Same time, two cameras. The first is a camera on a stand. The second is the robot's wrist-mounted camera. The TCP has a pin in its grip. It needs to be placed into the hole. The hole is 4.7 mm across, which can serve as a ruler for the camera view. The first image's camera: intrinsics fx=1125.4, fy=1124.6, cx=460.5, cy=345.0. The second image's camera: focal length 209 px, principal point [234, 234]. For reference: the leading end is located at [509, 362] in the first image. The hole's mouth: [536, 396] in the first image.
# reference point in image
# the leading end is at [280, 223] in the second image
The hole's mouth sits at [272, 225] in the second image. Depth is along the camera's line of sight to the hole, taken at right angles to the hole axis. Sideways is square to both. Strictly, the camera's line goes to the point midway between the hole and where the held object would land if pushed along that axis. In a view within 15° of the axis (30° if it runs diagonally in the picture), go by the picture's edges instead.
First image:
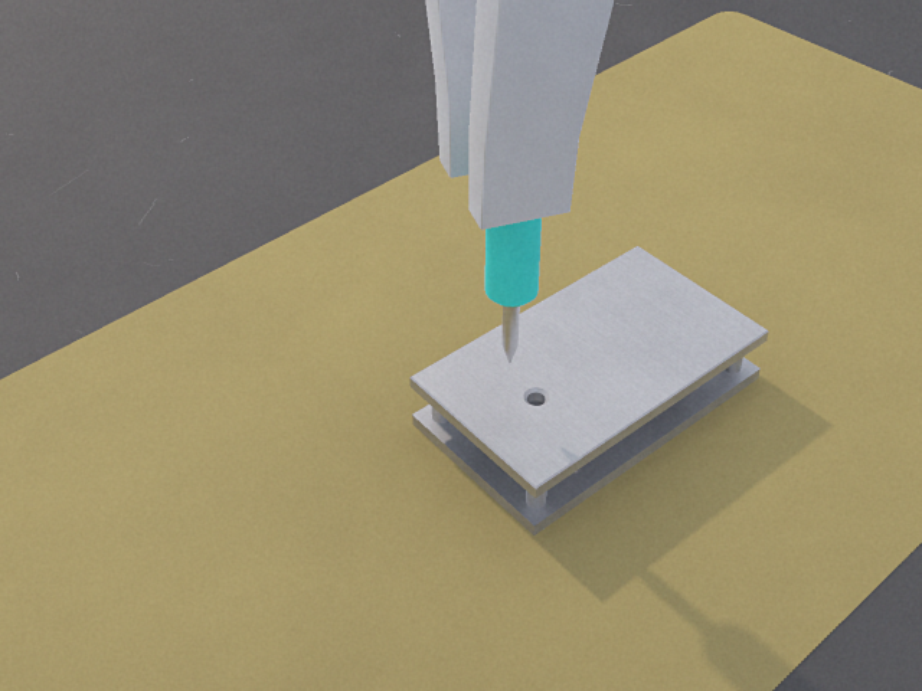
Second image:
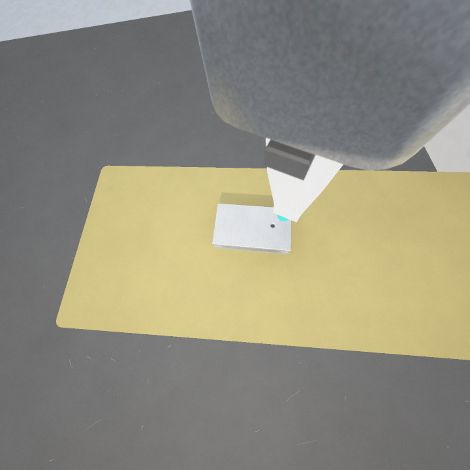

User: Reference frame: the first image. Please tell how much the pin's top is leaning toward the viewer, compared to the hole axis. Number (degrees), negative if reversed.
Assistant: -2
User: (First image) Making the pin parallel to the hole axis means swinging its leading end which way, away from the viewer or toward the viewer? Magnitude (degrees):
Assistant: 2° away
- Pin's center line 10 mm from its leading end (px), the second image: [282, 219]
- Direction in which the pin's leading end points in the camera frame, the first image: [0.01, 0.75, 0.66]
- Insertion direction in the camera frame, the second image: [0.06, 0.31, 0.95]
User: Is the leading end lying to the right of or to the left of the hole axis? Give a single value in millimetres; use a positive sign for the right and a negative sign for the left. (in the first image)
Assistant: -6.8
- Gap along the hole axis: 14.2 mm
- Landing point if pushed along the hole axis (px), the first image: [509, 403]
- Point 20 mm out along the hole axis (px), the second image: [275, 218]
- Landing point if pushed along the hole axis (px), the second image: [278, 228]
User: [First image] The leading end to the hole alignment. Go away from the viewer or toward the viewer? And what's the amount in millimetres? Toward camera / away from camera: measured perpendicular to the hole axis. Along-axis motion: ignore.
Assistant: 2.5 mm away
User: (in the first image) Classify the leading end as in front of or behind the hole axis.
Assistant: In front
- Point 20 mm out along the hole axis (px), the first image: [538, 338]
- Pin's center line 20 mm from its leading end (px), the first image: [511, 297]
